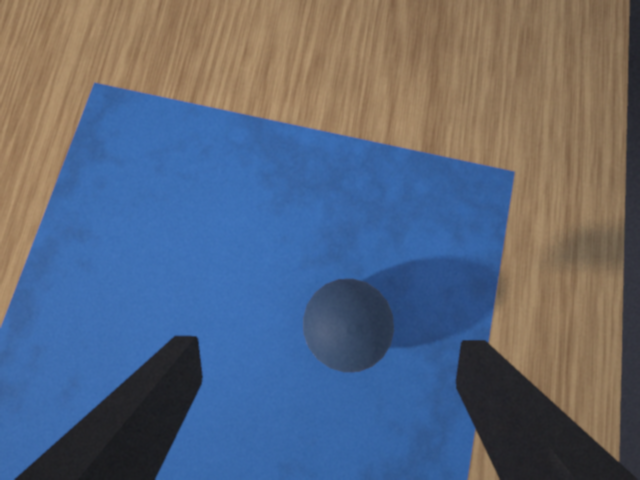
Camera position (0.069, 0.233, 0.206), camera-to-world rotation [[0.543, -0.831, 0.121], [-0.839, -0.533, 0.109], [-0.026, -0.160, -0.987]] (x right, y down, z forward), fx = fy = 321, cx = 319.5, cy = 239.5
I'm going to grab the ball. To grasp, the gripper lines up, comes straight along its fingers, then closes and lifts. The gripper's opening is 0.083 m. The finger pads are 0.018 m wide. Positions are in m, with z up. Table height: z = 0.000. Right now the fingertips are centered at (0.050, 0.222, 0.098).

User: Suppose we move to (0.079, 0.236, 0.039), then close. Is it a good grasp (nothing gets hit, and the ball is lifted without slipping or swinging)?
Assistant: No

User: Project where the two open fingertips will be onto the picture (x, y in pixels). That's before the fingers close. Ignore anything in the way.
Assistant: (255, 270) and (415, 272)

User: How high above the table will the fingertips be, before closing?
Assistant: 0.039 m

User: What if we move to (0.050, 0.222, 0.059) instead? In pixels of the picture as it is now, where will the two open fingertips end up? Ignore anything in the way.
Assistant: (235, 340) and (422, 343)

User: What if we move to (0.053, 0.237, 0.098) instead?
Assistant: (168, 324) and (420, 328)

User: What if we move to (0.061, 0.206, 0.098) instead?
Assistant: (256, 357) and (516, 361)

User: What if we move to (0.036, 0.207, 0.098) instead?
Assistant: (211, 424) and (477, 430)

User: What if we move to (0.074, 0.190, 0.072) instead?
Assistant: (323, 337) and (532, 340)

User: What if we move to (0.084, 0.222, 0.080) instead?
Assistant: (269, 273) and (482, 275)

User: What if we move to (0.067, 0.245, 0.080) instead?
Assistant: (196, 277) and (407, 279)
